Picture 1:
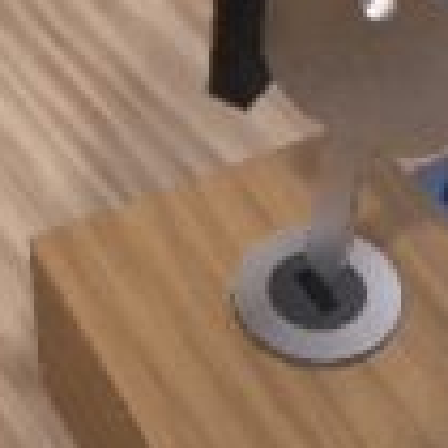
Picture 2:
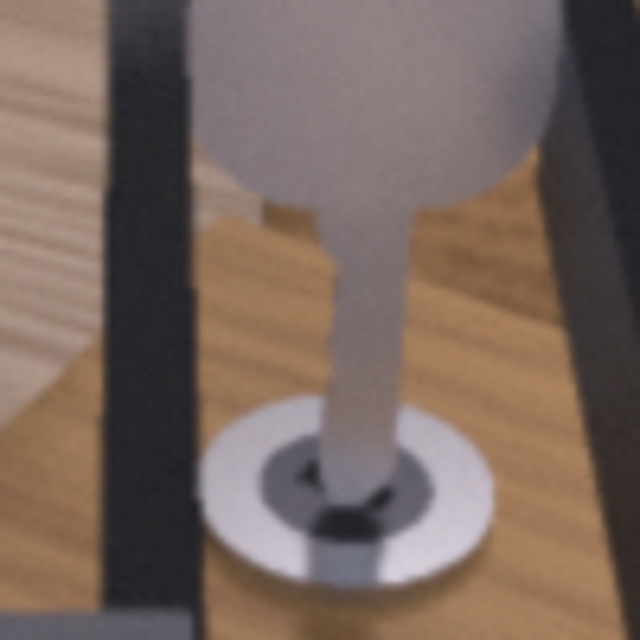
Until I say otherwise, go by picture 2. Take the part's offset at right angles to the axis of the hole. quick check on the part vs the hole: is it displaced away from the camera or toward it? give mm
toward the camera, 2 mm

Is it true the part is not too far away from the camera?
Yes

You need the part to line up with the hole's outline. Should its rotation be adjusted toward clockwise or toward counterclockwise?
It should be adjusted toward clockwise.

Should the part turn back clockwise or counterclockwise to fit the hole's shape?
clockwise

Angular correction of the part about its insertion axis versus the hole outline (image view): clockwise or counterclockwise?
clockwise
